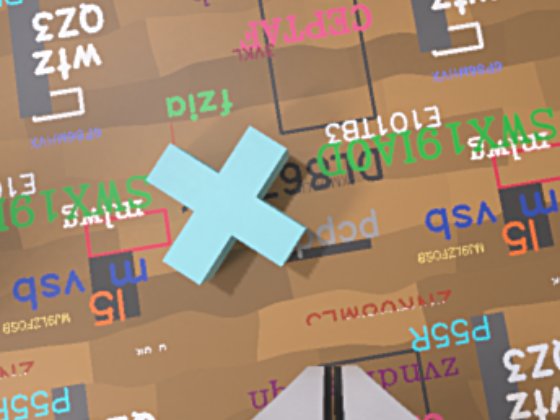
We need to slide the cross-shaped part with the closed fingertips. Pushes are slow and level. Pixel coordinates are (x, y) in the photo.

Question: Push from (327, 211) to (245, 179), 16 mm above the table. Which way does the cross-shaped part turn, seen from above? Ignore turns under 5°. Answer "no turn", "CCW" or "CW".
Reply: CCW
